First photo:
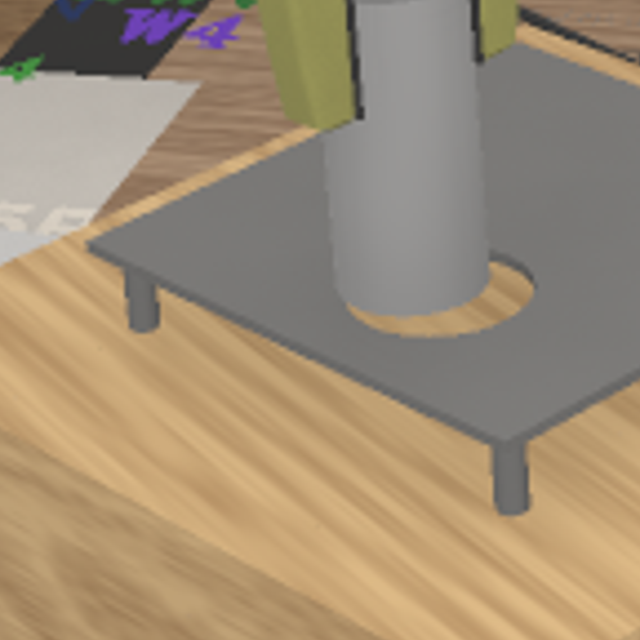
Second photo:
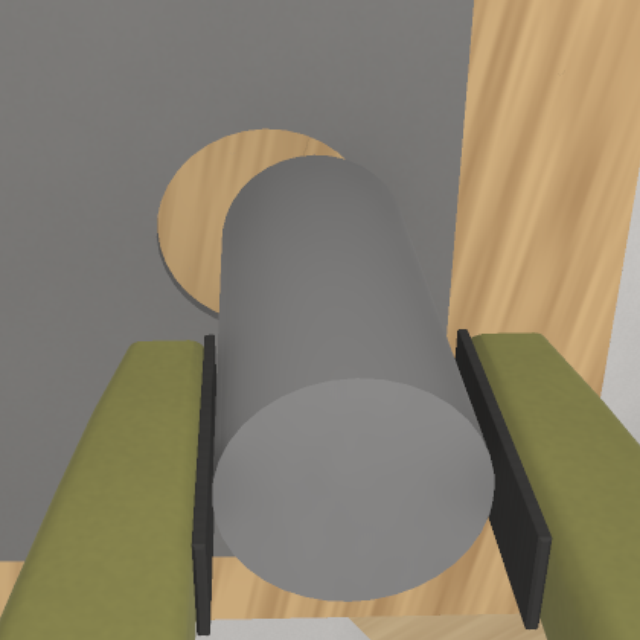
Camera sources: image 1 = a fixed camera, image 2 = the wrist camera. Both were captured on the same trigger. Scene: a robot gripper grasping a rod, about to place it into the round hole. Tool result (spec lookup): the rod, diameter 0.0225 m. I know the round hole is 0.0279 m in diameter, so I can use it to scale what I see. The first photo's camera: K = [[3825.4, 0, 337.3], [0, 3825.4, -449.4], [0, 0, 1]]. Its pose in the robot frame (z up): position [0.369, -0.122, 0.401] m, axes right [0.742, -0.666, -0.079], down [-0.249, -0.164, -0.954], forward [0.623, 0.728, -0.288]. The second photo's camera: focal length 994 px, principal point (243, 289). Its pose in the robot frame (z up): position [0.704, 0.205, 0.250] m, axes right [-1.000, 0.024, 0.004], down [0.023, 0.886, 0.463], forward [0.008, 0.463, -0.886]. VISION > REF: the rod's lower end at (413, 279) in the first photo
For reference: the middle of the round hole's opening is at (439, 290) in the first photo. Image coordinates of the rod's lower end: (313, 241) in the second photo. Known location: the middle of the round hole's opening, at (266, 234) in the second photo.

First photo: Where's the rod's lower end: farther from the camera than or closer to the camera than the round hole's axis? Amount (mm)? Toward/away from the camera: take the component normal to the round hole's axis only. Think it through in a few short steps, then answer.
The first photo: tip at (413, 279), round hole at (439, 290)
The second photo: tip at (313, 241), round hole at (266, 234)
Let g be the gap along the axis, d the offset away from the first photo's camera, and s the offset to the right in the first photo
s ≈ -3.7 mm
In the first photo it looks 1.8 mm out along the axis: 0.89 g + 0.47 d = 1.8
In the second photo it looks 5.7 mm across the axis (right is positive): -0.68 d - 0.73 s = 5.7
Solving: g = 4.4 mm, d = -4.4 mm
Answer: 4.4 mm closer

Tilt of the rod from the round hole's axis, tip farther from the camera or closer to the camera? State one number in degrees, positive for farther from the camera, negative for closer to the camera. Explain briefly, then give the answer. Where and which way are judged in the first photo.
Tip at (413, 279)
30 mm back along its center line: (397, 90)
If it were straight, that would be at (397, 90)
The difference has a component of 0.0 px closer to the camera
At about 2.97 px/mm, that's 0.0 / 2.97 = 0.0 mm
Its back end leans asin(0.0 / 30) = 0° that way
Answer: 0
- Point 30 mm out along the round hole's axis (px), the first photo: (425, 103)
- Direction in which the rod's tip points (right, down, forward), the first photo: [0.08, 0.95, 0.29]
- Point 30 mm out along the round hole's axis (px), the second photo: (273, 358)
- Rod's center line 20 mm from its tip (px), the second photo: (325, 322)
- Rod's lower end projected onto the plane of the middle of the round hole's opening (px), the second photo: (310, 227)
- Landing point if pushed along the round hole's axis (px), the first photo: (415, 306)

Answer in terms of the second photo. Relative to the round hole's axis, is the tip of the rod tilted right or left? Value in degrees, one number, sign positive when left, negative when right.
0
